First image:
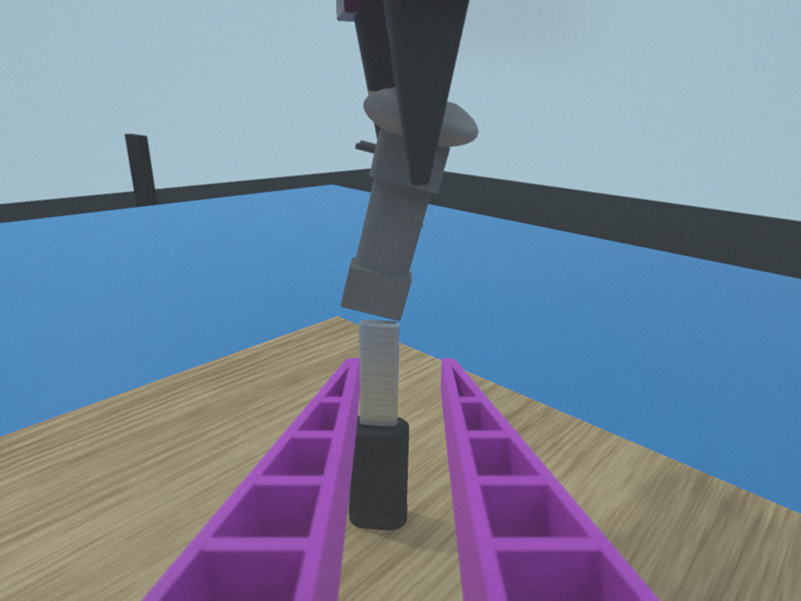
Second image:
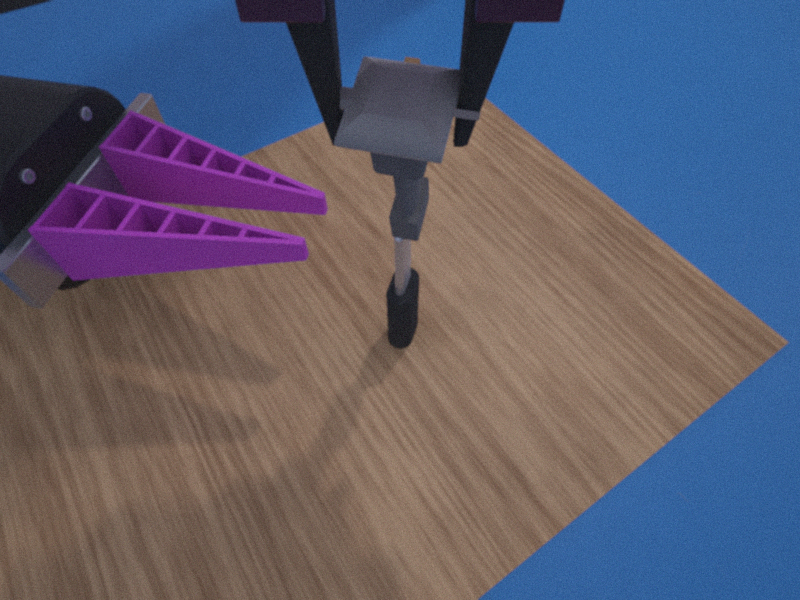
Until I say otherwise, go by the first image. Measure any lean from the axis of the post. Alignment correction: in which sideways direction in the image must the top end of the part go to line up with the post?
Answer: Left

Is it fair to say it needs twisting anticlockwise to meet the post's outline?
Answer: No

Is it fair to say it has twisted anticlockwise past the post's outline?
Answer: Yes

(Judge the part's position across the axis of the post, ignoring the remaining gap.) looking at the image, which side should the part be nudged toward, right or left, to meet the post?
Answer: right

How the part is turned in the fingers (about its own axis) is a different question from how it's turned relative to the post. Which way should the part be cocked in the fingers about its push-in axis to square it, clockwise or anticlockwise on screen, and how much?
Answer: anticlockwise, 14°

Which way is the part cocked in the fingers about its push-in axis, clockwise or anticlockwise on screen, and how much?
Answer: clockwise, 14°

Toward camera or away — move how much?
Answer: 2 mm toward the camera.
